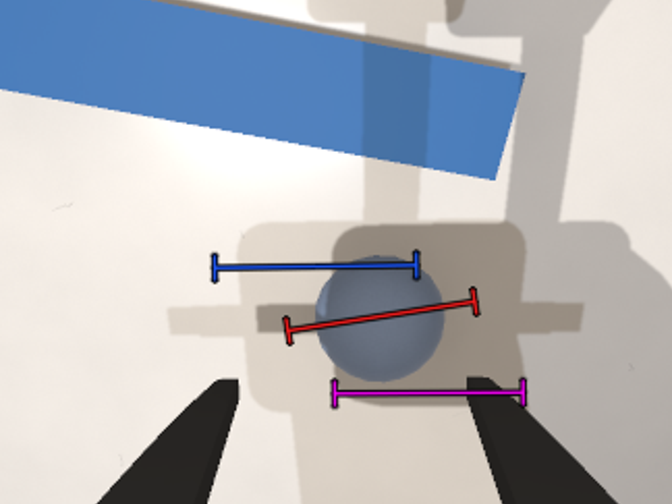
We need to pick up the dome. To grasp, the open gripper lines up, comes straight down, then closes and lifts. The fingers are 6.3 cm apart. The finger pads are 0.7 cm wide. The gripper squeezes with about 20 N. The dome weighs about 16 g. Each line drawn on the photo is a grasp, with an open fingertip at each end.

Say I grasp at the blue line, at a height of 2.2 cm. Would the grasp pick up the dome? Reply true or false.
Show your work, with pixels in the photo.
Open fingertips: (214, 267) and (416, 265)
Way in: clear.
Between the pads: nothing. They close 1.5 cm to the side of it.
Answer: false
